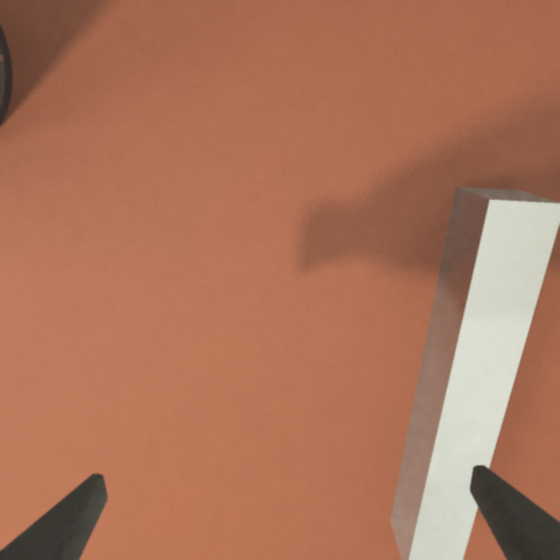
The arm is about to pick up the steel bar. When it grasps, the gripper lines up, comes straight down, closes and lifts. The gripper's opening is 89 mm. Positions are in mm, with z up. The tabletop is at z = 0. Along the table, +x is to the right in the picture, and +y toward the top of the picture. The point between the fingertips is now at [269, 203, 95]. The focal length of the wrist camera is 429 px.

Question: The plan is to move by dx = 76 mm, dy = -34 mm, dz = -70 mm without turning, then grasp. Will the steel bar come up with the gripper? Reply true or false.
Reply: true

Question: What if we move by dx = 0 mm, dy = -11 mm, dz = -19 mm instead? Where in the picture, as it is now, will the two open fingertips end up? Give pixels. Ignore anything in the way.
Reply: [134, 464] and [438, 457]

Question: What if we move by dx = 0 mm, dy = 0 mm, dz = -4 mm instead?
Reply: [112, 472] and [464, 464]

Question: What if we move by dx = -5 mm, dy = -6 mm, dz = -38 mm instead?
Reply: [136, 409] and [405, 402]

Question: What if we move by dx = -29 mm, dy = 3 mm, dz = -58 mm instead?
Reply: [85, 352] and [327, 346]
